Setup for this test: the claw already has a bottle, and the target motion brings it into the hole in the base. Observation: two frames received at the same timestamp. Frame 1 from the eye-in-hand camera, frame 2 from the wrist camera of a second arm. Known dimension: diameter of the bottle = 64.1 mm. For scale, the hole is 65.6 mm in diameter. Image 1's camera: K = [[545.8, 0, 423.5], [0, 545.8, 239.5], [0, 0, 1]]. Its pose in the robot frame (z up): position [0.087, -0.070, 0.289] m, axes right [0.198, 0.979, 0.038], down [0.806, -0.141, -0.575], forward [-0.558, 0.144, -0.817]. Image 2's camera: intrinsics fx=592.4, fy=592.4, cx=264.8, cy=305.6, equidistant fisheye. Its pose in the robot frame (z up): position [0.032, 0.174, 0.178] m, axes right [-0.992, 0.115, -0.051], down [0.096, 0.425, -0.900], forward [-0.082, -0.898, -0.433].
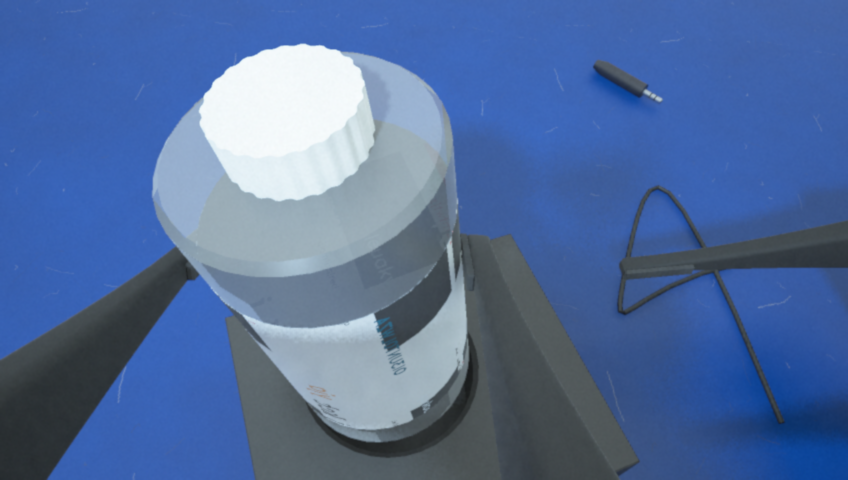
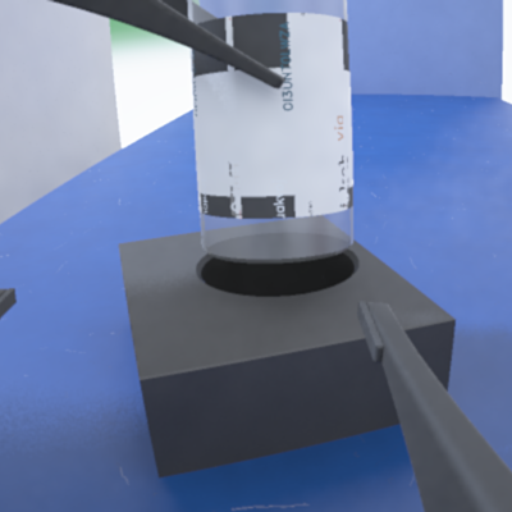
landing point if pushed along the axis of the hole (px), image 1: (385, 363)
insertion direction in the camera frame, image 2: [0.05, 0.90, 0.43]
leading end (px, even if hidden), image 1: (384, 357)
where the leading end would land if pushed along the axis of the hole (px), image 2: (278, 260)
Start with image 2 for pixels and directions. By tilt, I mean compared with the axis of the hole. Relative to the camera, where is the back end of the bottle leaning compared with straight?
Away from the camera
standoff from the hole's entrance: 6.7 mm
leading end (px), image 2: (278, 246)
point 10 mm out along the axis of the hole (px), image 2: (276, 240)
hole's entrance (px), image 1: (390, 364)
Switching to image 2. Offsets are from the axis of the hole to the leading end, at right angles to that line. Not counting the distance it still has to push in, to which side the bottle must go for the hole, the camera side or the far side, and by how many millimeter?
To the camera side, 2.0 mm.
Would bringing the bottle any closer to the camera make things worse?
No
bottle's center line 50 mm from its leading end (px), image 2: (273, 127)
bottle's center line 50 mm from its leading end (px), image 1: (359, 293)
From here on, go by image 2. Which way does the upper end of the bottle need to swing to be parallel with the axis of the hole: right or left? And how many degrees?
left, 0.3°
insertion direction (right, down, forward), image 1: [-0.04, 0.58, 0.82]
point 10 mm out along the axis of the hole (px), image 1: (390, 354)
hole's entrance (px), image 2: (277, 262)
